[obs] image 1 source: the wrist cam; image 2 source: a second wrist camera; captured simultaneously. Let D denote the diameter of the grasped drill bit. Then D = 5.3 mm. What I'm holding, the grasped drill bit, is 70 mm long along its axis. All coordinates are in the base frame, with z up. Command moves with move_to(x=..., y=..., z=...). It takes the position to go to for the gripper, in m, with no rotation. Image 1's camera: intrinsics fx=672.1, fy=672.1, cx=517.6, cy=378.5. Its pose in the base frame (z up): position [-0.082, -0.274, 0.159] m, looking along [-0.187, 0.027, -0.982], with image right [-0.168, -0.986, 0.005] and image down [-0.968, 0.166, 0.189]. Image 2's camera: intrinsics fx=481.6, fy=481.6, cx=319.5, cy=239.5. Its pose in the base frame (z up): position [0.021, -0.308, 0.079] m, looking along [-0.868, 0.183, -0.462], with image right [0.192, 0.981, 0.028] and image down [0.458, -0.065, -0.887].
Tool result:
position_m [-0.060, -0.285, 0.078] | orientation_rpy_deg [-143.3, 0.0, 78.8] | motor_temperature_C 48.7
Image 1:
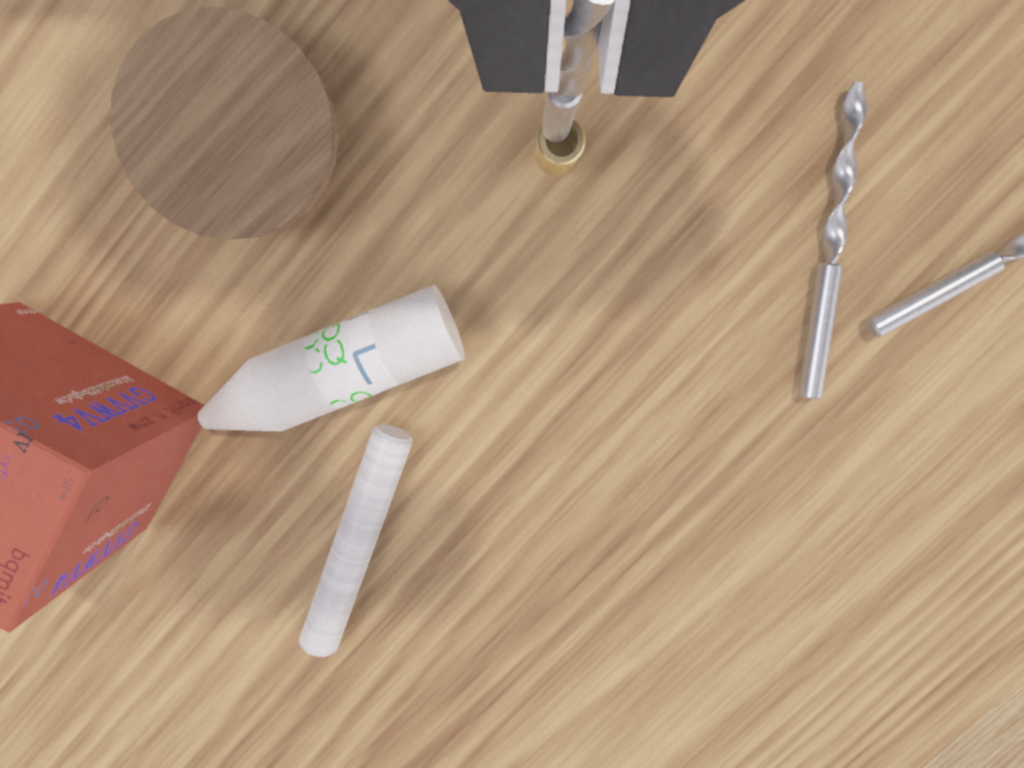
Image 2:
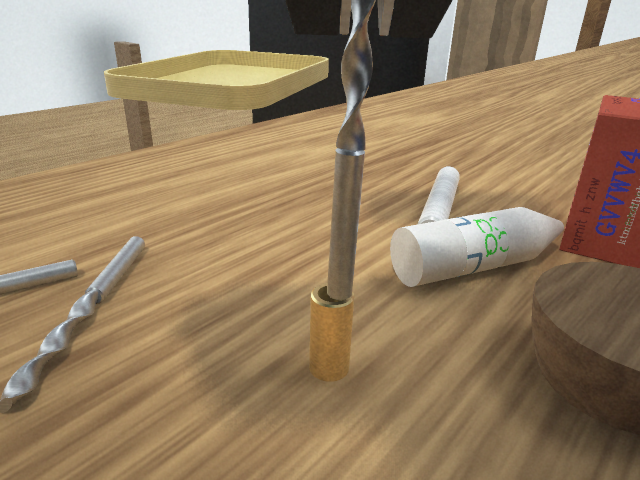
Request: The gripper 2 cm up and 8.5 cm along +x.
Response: move_to(x=0.025, y=-0.285, z=0.098)
